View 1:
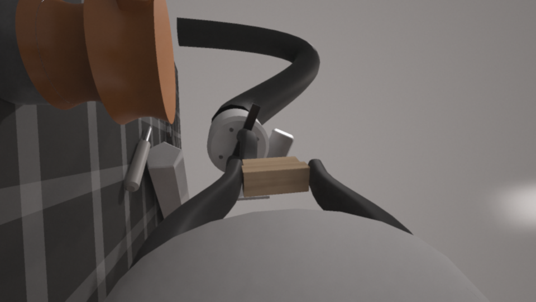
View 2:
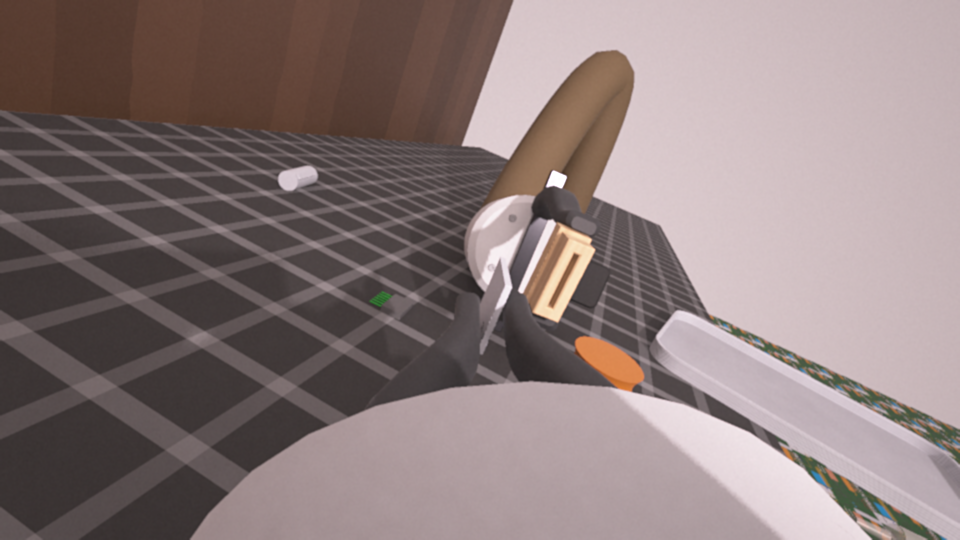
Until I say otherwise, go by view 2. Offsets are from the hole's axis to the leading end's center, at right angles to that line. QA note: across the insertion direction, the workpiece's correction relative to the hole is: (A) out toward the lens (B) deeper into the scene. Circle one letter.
B
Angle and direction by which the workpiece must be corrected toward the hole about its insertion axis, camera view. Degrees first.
2° clockwise
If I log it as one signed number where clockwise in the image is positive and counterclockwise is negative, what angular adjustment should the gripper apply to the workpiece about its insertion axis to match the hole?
2°
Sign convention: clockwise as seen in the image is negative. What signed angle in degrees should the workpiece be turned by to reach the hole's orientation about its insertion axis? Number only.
-2
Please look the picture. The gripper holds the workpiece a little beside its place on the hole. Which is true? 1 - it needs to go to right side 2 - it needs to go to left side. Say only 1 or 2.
1
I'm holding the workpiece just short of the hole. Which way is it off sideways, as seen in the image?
Left.
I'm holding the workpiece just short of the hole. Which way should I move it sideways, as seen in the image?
Right.
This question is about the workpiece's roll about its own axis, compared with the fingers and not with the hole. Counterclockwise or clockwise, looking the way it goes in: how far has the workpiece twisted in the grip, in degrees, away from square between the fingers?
clockwise, 21 degrees
